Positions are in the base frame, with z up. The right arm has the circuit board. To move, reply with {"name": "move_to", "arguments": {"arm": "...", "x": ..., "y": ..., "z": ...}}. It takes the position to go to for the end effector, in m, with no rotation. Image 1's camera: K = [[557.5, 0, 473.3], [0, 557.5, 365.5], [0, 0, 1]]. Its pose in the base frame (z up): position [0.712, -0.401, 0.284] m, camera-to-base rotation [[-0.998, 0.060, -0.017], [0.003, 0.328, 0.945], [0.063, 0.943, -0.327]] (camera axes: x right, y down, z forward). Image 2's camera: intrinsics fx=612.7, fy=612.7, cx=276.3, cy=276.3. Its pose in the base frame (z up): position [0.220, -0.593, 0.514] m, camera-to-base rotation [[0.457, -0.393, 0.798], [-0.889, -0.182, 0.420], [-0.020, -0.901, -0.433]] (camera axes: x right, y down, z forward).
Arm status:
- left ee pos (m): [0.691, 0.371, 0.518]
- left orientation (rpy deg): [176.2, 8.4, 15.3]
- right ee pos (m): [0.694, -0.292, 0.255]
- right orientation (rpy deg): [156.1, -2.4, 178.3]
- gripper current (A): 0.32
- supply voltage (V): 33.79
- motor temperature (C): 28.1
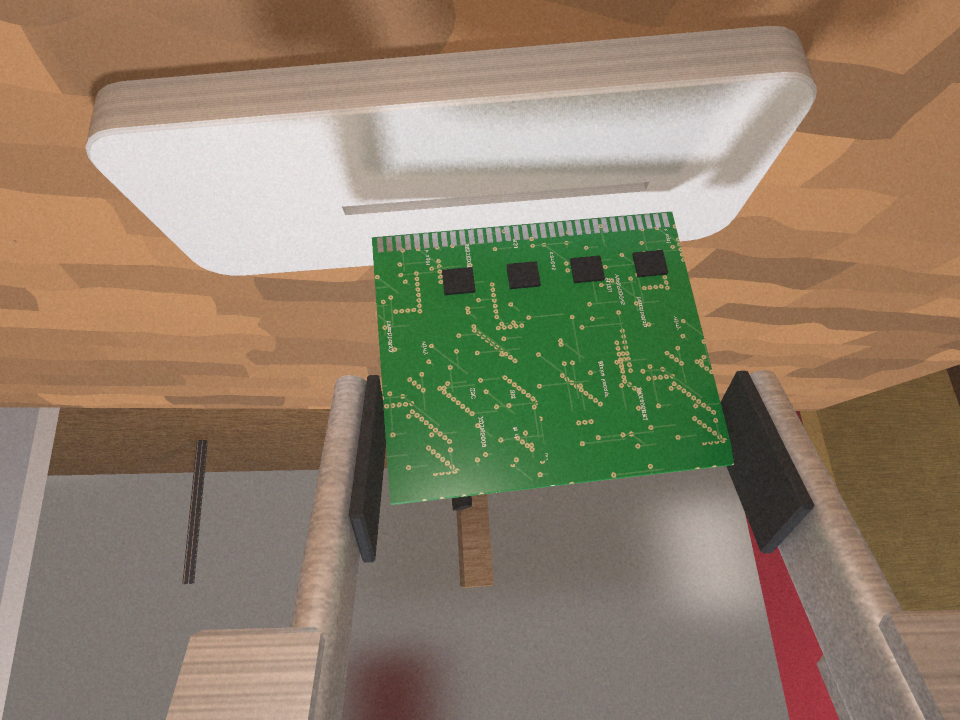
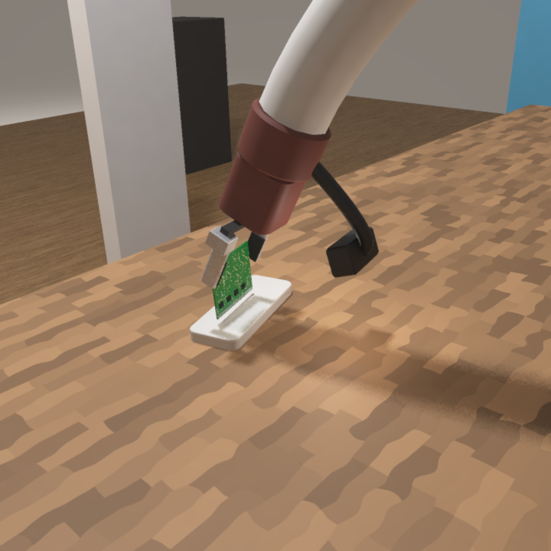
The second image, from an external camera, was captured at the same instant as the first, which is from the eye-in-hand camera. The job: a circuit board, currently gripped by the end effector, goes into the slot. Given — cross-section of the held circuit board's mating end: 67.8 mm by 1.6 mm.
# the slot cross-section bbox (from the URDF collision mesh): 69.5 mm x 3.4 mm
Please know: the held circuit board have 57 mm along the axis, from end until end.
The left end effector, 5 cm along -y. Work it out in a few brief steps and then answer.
Now at [0.691, 0.371, 0.518]
Move by [0.000, -0.050, 0.000]
x: 0.691 + 0.000 = 0.691
y: 0.371 - 0.050 = 0.321
z: 0.518 + 0.000 = 0.518
So: {"name": "move_to", "arguments": {"arm": "left", "x": 0.691, "y": 0.321, "z": 0.518}}
